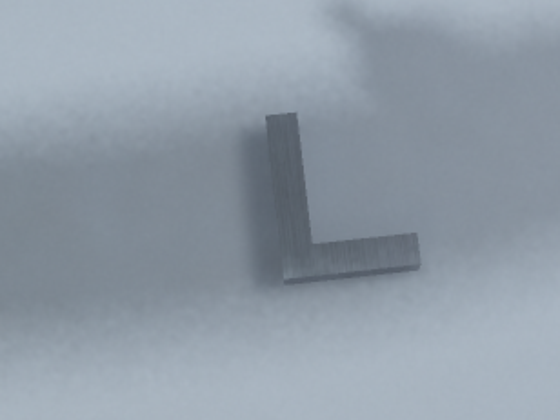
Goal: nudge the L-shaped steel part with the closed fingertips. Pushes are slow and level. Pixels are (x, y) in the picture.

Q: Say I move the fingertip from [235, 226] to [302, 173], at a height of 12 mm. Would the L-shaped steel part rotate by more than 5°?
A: Yes
